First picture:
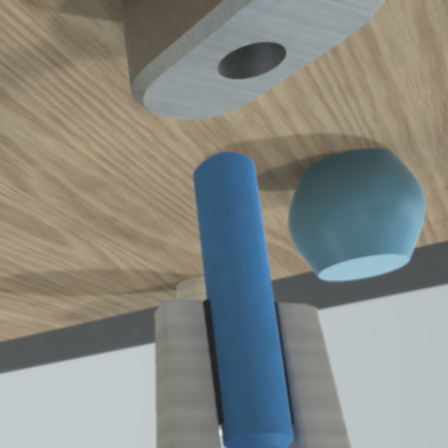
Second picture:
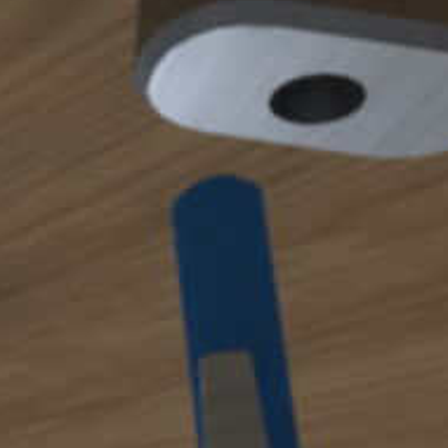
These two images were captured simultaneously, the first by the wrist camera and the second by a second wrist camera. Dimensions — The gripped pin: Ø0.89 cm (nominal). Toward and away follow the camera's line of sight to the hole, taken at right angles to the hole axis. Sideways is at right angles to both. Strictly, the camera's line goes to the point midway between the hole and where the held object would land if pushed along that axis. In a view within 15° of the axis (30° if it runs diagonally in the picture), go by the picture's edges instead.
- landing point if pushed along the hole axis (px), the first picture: x=213, y=96
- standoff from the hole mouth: 10.9 mm
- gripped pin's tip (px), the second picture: x=215, y=192
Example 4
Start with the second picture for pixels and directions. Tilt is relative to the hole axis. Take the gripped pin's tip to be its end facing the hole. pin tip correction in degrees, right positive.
9.5
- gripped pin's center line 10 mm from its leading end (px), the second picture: x=226, y=280
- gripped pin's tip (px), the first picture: x=222, y=163
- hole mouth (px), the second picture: x=316, y=100
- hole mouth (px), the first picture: x=251, y=61
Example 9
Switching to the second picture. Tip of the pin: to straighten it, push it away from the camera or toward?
Toward
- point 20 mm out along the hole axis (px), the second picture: x=307, y=284
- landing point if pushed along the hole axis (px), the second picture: x=221, y=94
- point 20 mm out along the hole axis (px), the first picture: x=270, y=195
